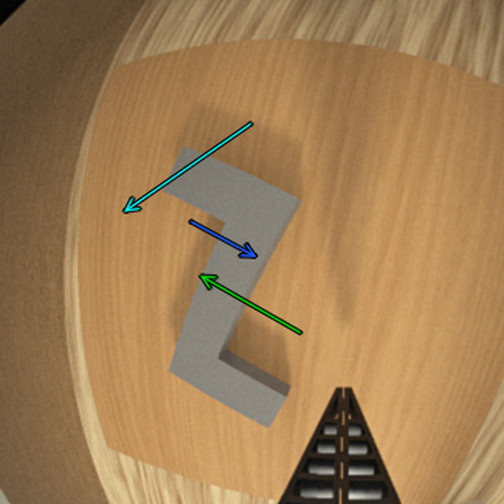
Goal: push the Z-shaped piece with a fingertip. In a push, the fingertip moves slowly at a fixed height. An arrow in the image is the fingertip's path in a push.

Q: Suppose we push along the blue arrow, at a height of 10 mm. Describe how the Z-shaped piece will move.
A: It slides, and turns clockwise by about 20° (seen from above).
